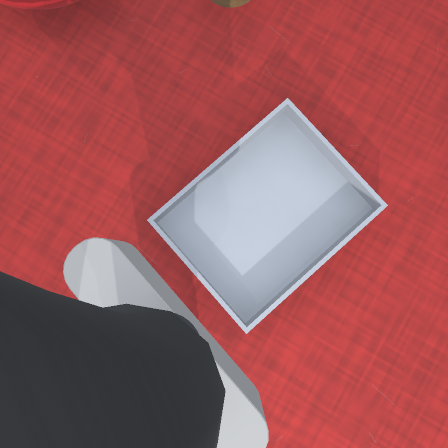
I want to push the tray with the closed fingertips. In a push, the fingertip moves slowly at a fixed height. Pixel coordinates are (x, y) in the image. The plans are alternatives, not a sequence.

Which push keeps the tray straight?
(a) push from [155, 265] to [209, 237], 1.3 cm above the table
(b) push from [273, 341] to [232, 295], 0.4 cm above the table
(a)

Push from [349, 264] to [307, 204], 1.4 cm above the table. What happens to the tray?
It slides, and turns counterclockwise by about 20° (seen from above).

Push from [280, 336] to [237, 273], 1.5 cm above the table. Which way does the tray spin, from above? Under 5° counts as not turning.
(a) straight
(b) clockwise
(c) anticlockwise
b

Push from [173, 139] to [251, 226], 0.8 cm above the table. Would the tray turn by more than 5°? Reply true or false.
true

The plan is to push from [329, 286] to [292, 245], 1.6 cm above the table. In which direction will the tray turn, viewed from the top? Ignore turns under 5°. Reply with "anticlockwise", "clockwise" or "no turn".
no turn

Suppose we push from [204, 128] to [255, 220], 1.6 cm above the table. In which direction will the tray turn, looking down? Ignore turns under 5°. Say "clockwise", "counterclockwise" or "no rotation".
counterclockwise
